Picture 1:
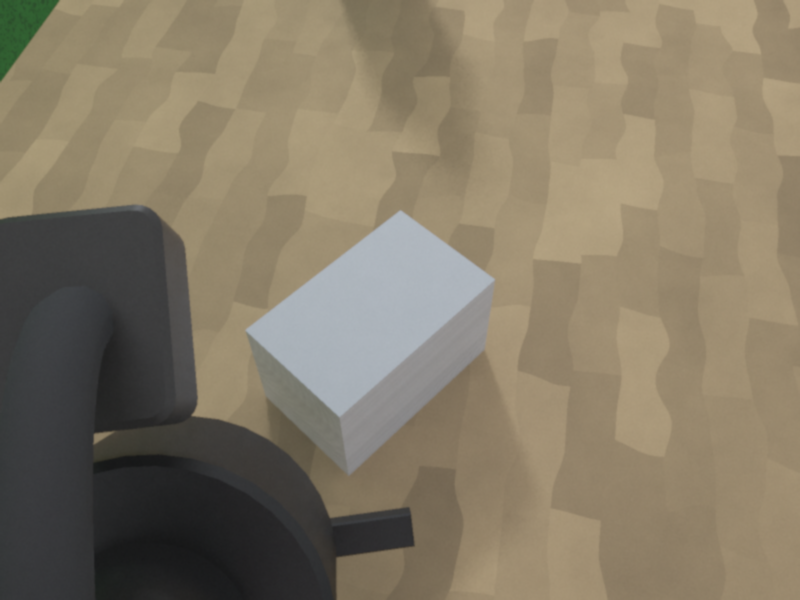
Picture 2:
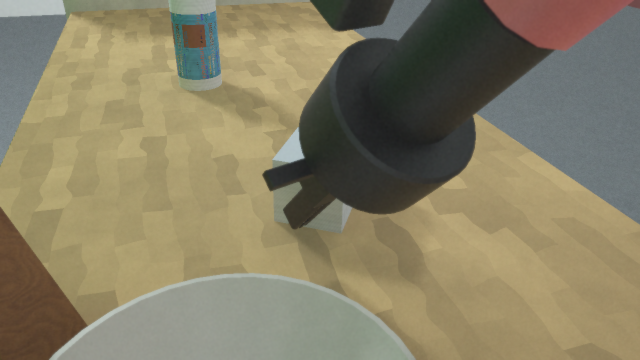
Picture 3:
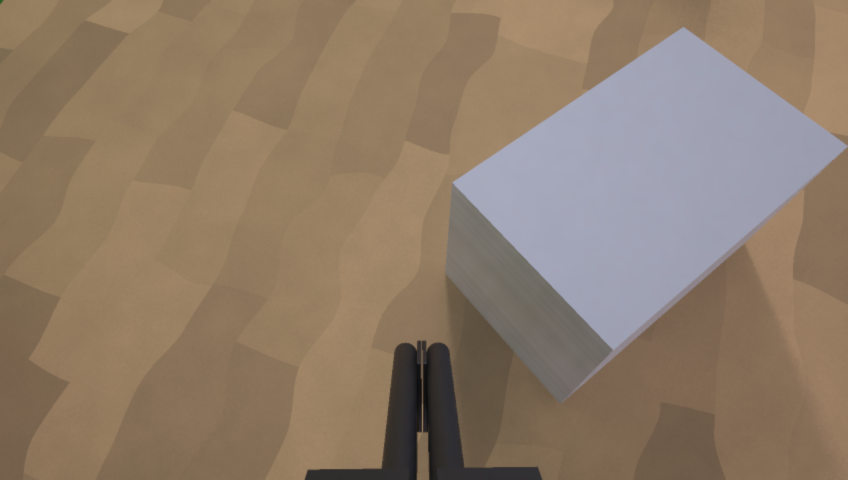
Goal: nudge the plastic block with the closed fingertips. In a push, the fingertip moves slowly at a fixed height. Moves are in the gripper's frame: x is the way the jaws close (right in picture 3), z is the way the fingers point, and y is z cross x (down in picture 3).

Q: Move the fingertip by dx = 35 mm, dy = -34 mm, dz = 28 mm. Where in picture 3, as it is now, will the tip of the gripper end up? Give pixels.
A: [539, 223]

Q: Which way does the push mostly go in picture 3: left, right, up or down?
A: up

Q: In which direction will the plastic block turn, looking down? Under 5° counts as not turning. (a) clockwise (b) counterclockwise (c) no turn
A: a

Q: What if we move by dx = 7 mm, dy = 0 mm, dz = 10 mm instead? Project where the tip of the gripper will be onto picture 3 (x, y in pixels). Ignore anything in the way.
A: [447, 357]
